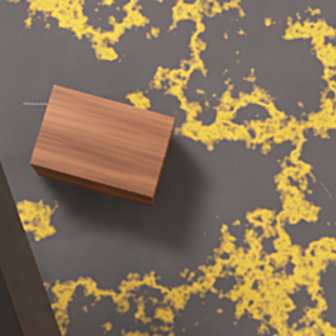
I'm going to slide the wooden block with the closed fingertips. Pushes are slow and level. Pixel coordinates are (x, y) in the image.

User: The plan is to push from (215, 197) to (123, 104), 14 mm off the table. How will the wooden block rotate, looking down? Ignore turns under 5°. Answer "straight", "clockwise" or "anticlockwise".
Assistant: anticlockwise
